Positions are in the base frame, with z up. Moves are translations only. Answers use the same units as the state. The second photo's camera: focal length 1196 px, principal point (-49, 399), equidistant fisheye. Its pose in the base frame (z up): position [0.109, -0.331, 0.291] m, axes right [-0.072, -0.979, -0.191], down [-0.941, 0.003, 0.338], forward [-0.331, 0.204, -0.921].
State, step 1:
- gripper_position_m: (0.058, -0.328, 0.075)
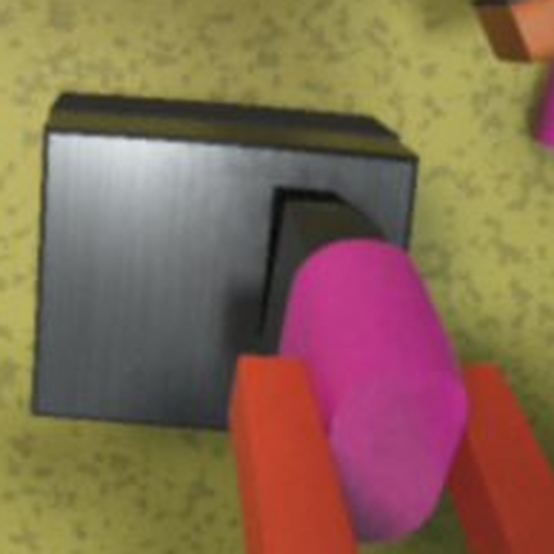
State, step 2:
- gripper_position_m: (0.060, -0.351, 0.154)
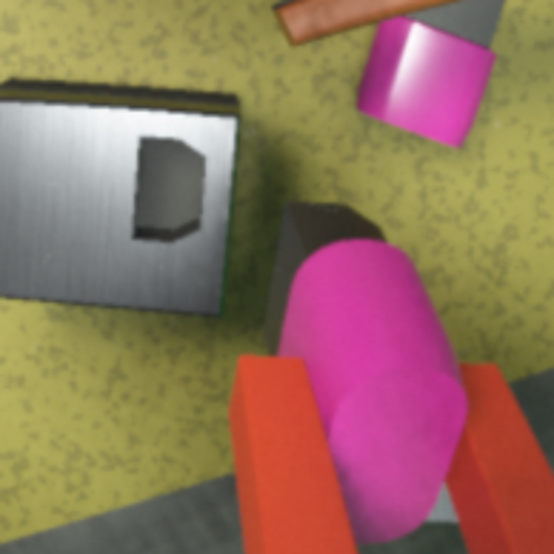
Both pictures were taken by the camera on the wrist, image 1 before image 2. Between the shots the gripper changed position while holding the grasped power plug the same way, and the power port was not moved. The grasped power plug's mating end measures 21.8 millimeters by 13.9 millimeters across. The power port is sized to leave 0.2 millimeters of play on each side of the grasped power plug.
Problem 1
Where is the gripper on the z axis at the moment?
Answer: 0.154
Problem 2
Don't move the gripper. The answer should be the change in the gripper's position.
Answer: (0.000, 0.000, 0.000)
